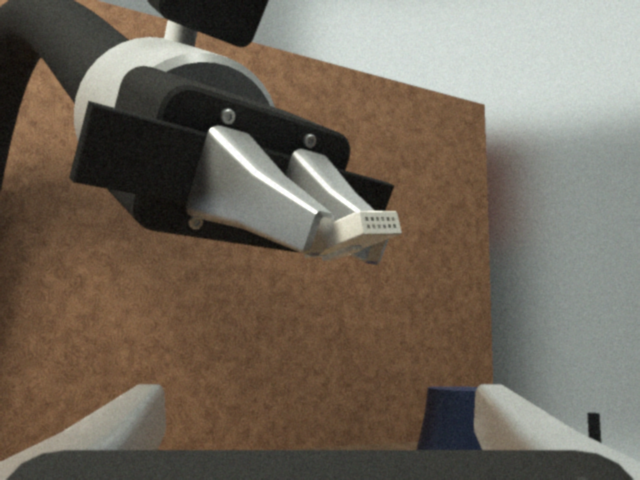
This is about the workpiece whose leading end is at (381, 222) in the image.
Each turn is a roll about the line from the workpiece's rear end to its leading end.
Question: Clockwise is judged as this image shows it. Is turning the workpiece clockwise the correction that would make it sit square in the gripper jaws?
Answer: yes
